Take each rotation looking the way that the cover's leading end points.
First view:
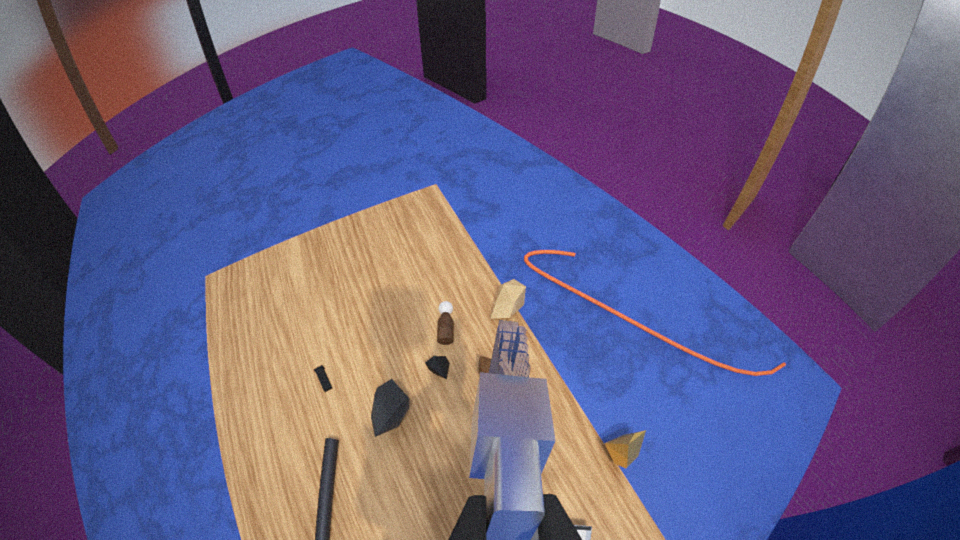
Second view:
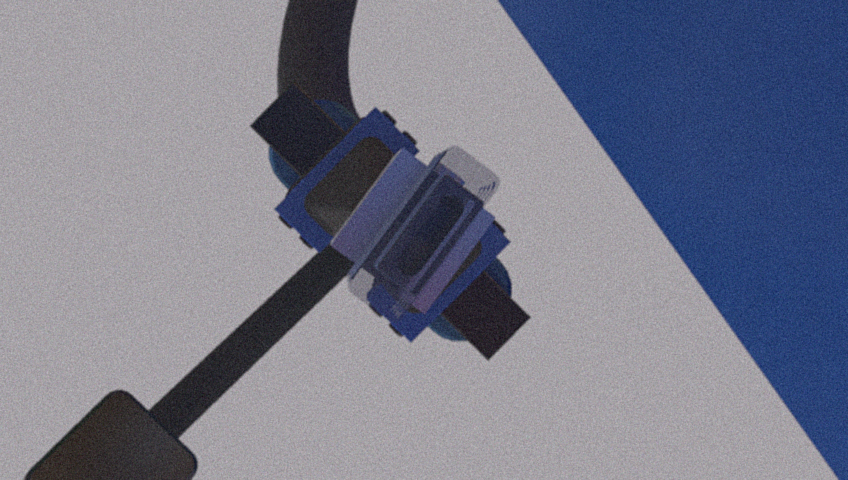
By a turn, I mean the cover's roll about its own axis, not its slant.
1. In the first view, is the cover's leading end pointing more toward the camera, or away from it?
away
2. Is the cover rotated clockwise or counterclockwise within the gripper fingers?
clockwise
